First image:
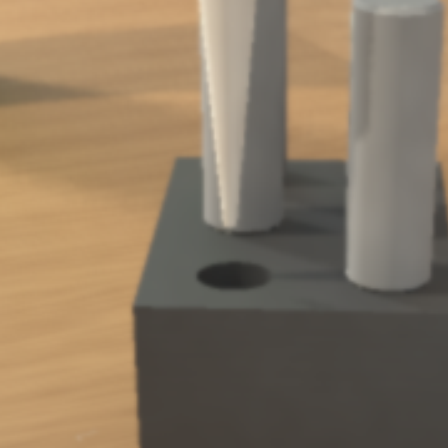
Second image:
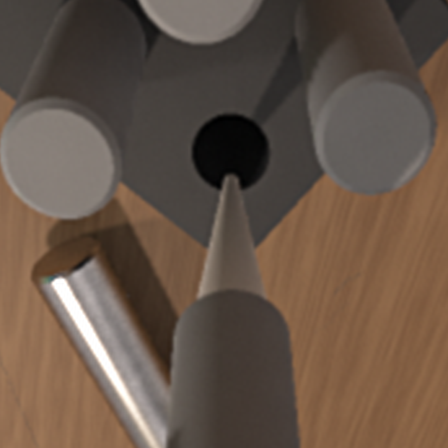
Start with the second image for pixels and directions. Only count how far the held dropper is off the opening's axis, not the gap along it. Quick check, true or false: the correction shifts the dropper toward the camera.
True
